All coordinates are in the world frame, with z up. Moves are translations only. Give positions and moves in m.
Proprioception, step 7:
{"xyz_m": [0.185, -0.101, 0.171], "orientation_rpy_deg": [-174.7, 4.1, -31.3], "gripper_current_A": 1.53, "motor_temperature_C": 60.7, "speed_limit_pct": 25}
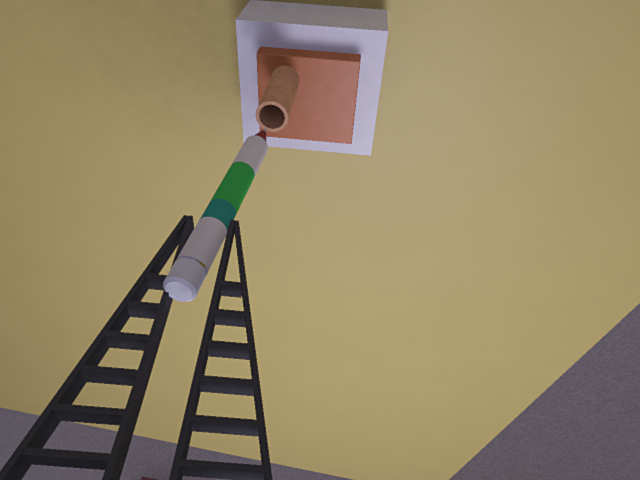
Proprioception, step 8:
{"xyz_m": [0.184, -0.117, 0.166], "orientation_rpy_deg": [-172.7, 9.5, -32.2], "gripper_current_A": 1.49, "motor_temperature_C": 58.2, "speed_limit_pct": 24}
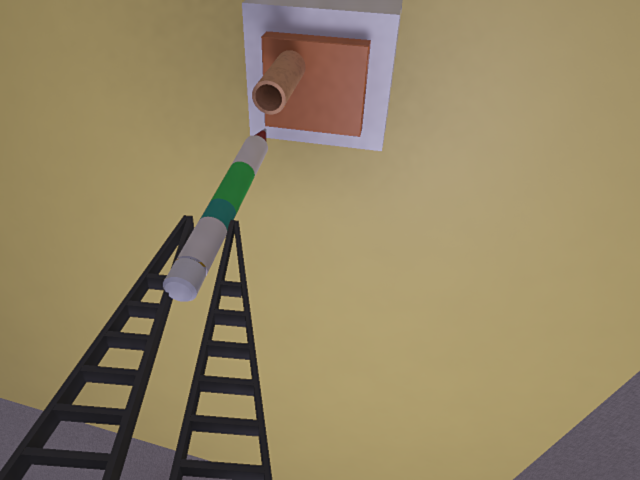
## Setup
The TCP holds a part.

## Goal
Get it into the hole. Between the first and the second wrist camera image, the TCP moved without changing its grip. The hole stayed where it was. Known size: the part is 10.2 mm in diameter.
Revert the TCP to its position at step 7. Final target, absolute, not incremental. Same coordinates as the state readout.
[0.185, -0.101, 0.171]
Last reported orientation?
[-172.7, 9.5, -32.2]
